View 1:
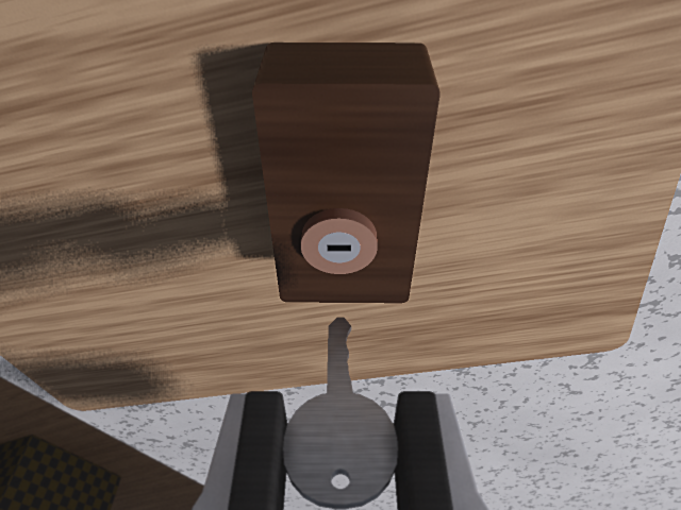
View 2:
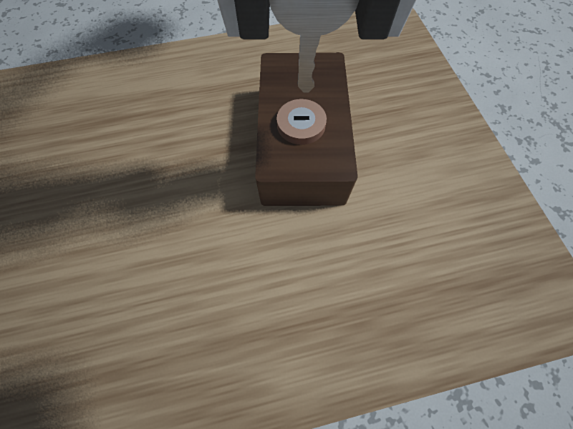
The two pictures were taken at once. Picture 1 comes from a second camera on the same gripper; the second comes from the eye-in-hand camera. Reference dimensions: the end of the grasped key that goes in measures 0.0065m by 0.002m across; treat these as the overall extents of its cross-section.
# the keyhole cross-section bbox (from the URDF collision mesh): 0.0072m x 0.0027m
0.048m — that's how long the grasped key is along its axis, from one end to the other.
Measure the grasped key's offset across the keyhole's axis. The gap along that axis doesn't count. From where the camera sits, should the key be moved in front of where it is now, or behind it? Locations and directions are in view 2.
behind

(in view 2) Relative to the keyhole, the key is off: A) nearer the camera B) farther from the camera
A

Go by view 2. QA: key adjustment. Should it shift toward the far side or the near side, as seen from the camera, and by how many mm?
Far side, 6.0 mm

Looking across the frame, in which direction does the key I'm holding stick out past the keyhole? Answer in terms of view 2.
To the right.

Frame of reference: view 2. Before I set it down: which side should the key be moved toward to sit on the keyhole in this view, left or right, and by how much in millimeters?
Left, 1.1 millimeters
